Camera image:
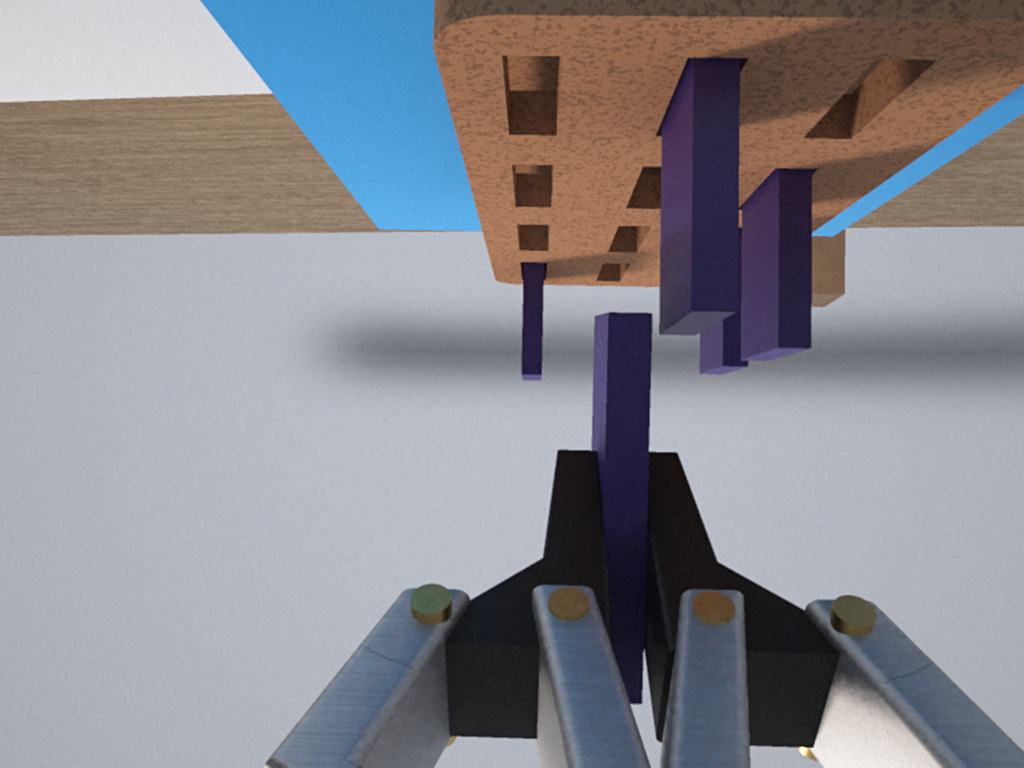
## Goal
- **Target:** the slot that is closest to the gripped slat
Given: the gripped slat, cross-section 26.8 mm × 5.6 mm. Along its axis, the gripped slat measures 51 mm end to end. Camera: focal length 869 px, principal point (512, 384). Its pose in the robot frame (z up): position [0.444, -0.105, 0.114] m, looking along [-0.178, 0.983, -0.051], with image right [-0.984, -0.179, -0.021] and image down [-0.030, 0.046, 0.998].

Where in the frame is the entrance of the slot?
(532, 100)

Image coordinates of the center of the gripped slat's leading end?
(620, 314)

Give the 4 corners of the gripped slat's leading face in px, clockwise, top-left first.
(594, 315), (608, 312), (652, 312), (630, 316)

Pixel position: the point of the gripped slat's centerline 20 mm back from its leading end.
(617, 453)

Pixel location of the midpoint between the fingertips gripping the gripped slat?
(614, 494)

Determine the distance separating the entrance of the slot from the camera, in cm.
12.6 cm

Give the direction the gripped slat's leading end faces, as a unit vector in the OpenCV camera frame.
[0.02, -1.00, -0.06]

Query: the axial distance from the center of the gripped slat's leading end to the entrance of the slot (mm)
28.7 mm

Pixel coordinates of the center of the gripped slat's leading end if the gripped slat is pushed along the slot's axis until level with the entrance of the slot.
(623, 116)

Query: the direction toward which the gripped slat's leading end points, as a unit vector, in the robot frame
[0.02, -0.11, -0.99]

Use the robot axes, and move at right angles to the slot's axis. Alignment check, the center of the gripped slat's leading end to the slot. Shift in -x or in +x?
+x

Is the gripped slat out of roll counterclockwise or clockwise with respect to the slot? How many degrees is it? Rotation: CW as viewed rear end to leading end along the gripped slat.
0 degrees

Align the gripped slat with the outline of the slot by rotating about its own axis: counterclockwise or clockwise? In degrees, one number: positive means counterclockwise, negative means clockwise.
0

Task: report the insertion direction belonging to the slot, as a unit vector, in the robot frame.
[0.00, 0.00, -1.00]

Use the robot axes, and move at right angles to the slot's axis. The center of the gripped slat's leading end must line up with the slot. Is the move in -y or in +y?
-y

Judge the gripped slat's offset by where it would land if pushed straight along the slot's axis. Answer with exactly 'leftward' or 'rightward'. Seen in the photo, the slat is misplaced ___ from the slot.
rightward

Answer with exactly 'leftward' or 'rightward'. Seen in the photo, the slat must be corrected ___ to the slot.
leftward

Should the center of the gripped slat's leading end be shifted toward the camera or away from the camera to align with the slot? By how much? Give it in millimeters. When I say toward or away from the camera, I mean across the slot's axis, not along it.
toward, 6.3 mm

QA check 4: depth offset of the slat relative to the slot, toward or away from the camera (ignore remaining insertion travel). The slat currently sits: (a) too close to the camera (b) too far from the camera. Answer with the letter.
b

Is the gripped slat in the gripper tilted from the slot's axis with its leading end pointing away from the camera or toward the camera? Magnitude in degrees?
toward, 6 degrees

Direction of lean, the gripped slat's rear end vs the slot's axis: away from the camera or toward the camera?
away
